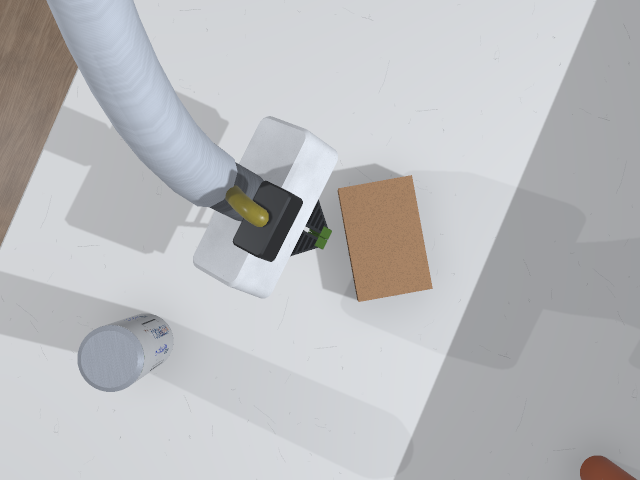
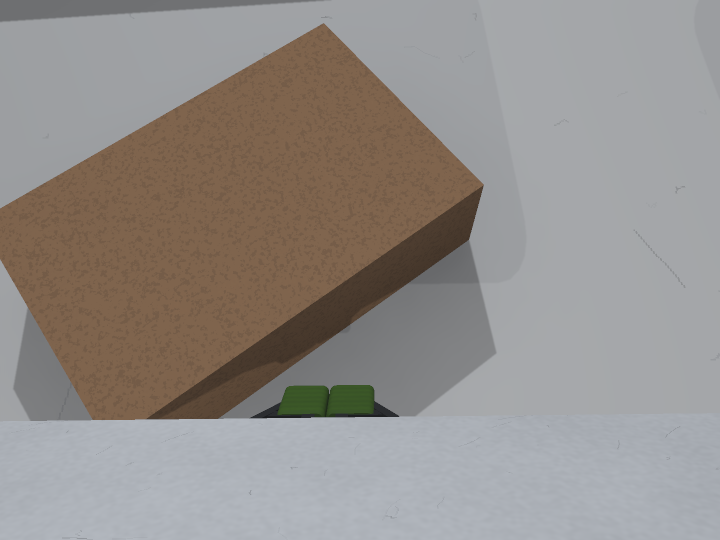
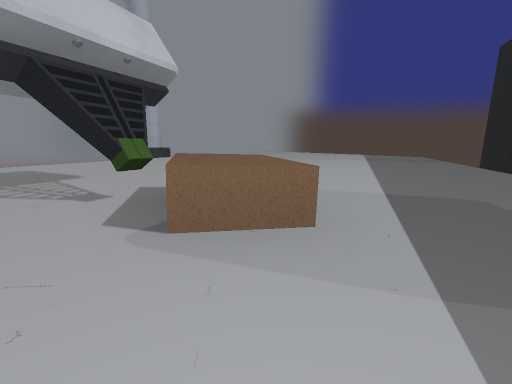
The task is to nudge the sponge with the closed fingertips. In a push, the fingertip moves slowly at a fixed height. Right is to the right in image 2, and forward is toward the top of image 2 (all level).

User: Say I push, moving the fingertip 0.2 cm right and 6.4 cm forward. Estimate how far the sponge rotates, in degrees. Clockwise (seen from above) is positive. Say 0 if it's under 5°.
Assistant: -29
